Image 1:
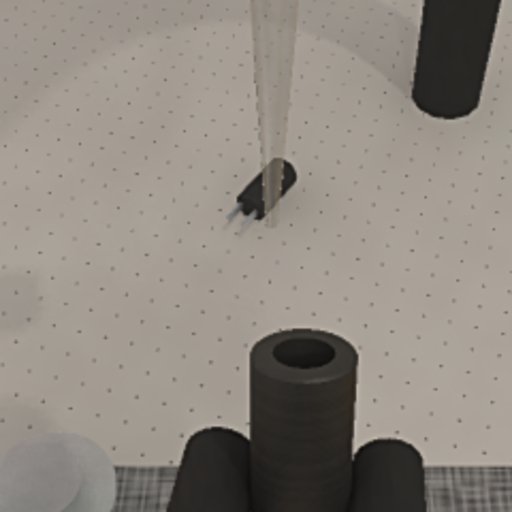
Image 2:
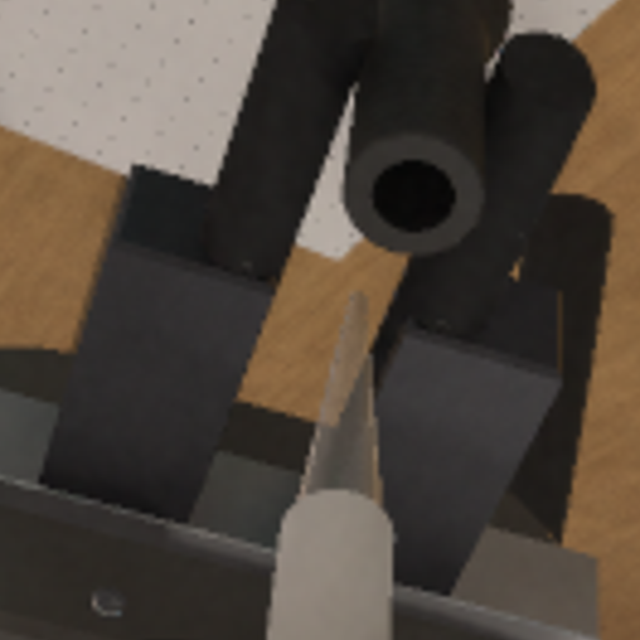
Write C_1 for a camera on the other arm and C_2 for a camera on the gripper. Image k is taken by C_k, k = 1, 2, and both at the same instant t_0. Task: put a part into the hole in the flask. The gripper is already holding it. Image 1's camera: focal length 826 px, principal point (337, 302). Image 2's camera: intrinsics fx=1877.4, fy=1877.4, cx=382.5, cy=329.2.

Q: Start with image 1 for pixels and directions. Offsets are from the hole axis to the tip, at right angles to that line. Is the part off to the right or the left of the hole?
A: It's off to the left.

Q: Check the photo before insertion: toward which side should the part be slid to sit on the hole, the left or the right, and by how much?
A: The right, 5 mm

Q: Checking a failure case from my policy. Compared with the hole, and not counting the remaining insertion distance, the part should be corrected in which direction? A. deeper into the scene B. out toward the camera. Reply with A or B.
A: A

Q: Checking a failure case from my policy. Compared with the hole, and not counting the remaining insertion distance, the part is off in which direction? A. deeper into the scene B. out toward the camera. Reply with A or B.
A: B

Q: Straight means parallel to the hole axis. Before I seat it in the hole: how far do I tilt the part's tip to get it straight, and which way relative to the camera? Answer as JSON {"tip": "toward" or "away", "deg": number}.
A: {"tip": "away", "deg": 3}

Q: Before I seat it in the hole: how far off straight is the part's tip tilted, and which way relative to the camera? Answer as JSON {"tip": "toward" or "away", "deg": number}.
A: {"tip": "toward", "deg": 3}

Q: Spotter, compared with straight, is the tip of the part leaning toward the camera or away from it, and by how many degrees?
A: Toward the camera, 3°
